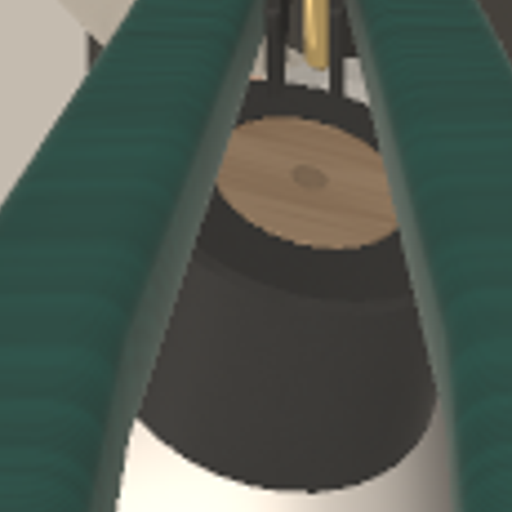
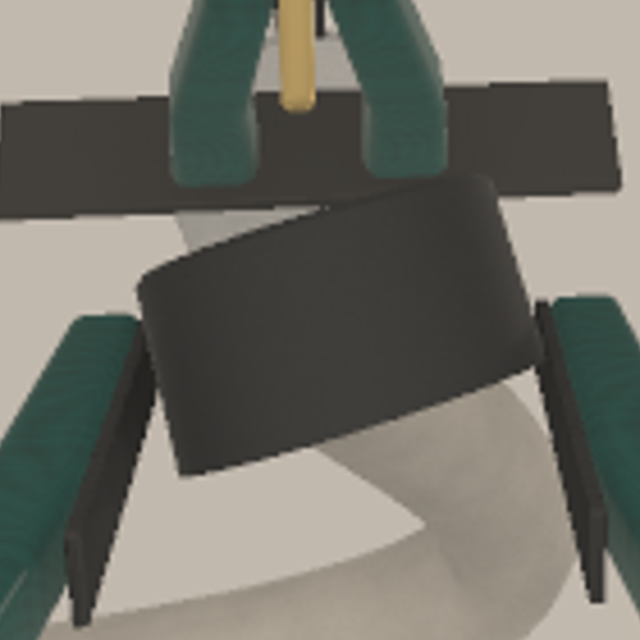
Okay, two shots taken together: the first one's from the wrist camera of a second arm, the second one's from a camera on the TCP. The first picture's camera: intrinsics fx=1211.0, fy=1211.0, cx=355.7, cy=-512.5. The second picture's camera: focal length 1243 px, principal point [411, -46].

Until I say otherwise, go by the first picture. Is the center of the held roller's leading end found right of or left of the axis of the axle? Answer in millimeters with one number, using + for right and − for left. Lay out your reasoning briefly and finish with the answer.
Leading end at [309, 177], axle at [321, 64]
Gap along the axis ≈ 13.3 mm
Pushed straight on, it lands at [307, 73]
Its miss has a component of 14.1 px left
Scale that way ≈ 8.37 px/mm
Offset = 14.1 / 8.37 = 1.7 mm
Answer: -1.7
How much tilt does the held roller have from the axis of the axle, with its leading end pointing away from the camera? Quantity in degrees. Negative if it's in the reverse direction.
3
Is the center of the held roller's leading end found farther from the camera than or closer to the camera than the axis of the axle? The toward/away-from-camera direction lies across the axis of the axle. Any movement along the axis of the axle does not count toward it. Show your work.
The first picture: leading end at [309, 177], axle at [321, 64]
The second picture: leading end at [315, 228], axle at [298, 110]
Let g be the gap along the axis, d the offset away from the first picture's camera, and s the offset to the right in the first picture
s ≈ -1.7 mm
In the first picture it looks 12.2 mm out along the axis: 0.85 g - 0.53 d = 12.2
In the second picture it looks 13.3 mm out along the axis: 0.97 g - 0.23 d = 13.3
Solving: g = 13.3 mm, d = -1.7 mm
Answer: closer
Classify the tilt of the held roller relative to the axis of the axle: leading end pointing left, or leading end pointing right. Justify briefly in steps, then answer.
Leading end at [309, 177]
20 mm back along its center line: [272, 333]
If it were straight, that would be at [312, 329]
The difference has a component of 39.7 px left
At about 8.26 px/mm, that's 39.7 / 8.26 = 4.8 mm
Its back end leans asin(4.8 / 20) = 14° that way, so its leading end points right
Answer: right
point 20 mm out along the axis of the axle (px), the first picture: [324, 218]
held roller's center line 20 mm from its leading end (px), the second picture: [364, 407]
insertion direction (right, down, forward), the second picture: [-0.05, -0.94, 0.35]
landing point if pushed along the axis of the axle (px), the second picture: [312, 113]
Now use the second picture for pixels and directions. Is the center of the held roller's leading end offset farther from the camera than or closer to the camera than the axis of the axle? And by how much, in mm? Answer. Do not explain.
farther, 1.8 mm
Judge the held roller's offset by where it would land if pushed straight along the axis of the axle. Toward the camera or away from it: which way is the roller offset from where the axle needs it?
Away
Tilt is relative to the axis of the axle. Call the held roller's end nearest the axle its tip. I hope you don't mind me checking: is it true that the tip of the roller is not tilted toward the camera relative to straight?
No
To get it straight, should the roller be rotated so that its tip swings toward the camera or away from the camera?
Away from the camera
